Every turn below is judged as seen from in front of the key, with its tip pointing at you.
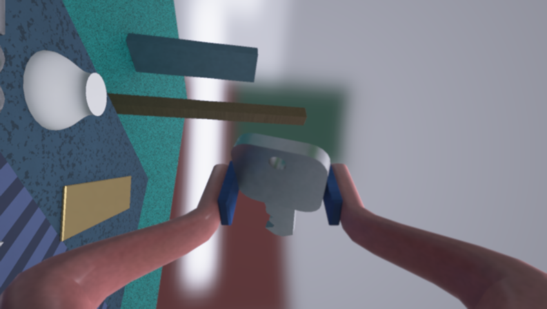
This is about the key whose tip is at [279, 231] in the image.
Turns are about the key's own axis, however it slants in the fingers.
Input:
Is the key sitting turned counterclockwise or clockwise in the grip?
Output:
Counterclockwise

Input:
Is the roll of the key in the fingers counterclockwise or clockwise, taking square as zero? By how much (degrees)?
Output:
16 degrees counterclockwise

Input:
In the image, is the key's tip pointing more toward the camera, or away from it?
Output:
Away
